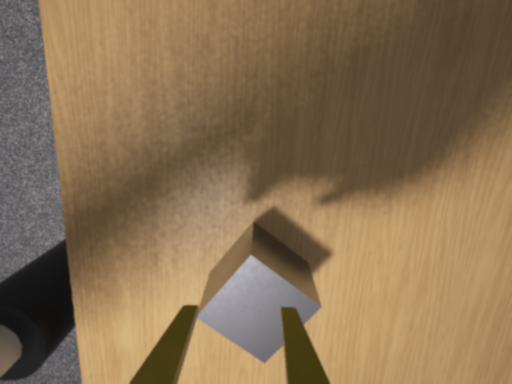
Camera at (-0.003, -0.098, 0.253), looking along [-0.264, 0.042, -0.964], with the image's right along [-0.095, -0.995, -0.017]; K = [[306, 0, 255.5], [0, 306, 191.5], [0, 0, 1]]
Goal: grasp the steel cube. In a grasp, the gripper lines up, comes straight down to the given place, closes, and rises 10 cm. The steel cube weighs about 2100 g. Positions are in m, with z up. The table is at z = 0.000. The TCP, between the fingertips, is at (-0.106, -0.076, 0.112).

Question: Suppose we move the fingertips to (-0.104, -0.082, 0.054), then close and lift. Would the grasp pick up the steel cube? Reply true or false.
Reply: false
